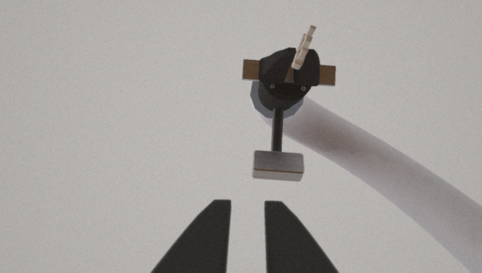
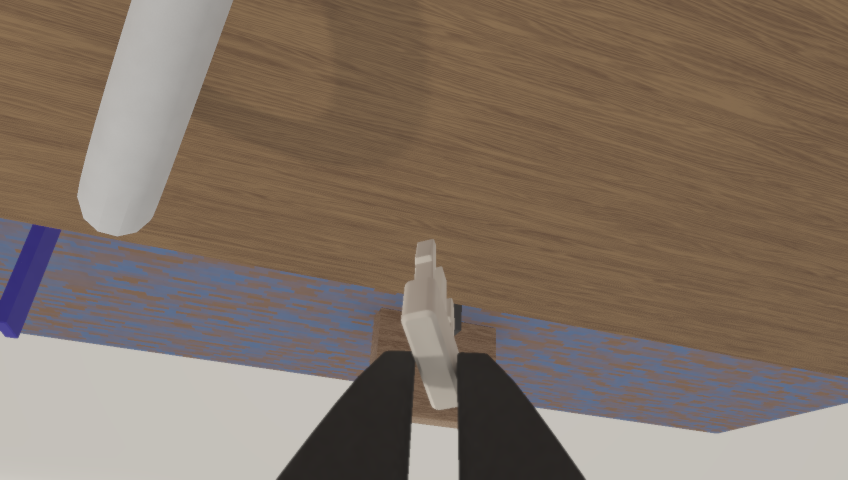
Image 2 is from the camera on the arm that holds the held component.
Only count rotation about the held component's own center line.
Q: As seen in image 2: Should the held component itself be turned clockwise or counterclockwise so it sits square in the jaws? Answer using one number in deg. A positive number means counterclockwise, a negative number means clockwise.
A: -16
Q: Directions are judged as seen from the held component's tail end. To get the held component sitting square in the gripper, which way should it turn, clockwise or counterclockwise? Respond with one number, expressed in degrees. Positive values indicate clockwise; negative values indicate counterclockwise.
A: 16
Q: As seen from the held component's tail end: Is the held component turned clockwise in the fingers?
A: No
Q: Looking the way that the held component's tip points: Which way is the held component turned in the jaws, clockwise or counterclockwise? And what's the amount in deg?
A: Counterclockwise, 16°
